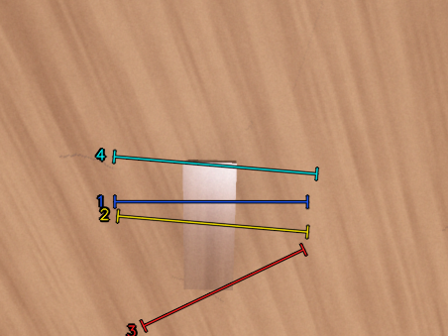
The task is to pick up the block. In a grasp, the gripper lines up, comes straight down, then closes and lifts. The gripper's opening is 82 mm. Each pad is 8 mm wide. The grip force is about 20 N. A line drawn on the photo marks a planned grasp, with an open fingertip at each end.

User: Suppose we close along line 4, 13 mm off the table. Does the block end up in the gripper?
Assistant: Yes.
